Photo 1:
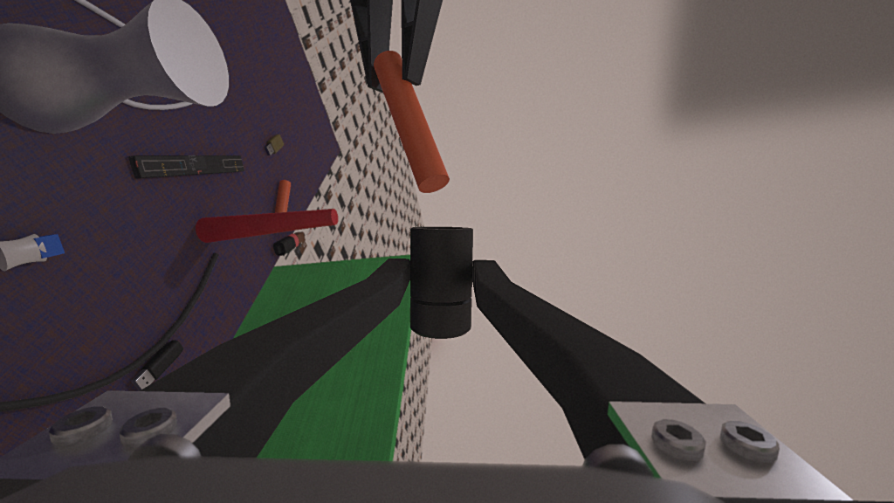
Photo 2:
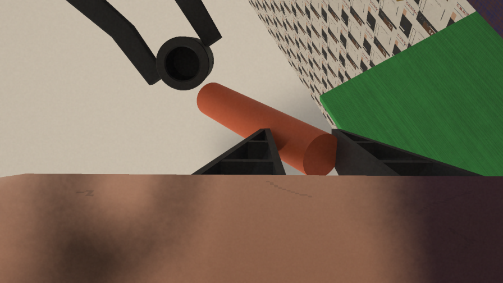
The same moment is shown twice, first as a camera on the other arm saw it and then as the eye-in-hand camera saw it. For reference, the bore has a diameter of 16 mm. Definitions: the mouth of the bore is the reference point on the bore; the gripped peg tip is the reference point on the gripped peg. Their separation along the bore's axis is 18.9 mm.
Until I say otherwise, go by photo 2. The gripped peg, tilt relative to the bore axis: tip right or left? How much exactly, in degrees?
Left, 30°

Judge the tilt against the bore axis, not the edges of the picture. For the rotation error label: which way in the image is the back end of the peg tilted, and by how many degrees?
Right, 30°

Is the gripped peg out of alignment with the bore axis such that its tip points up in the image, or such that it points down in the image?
Up

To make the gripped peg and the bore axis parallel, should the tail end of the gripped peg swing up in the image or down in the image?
Up

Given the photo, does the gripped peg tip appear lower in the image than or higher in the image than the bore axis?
Lower

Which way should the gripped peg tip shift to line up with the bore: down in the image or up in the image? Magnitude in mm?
Up, 14 mm

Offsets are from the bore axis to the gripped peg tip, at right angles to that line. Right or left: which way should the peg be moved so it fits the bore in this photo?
left

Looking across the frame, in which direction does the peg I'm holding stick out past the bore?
To the right.

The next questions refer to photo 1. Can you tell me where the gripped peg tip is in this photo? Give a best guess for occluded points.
(434, 184)

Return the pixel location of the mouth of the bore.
(441, 227)

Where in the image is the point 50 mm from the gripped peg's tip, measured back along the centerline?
(401, 99)

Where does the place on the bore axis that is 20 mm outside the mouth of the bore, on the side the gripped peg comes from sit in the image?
(442, 177)

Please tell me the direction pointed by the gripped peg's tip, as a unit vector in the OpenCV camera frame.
[0.33, 0.89, -0.30]

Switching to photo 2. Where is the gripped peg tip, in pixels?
(211, 99)

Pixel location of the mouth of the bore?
(182, 63)

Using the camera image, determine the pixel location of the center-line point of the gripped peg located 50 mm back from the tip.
(277, 133)

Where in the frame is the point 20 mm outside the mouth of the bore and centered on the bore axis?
(176, 66)

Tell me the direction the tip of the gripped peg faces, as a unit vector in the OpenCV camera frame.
[-0.53, -0.32, 0.79]

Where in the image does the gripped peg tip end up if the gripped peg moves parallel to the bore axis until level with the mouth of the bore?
(214, 94)

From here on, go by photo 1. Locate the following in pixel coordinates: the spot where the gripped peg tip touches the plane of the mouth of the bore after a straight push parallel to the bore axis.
(433, 225)
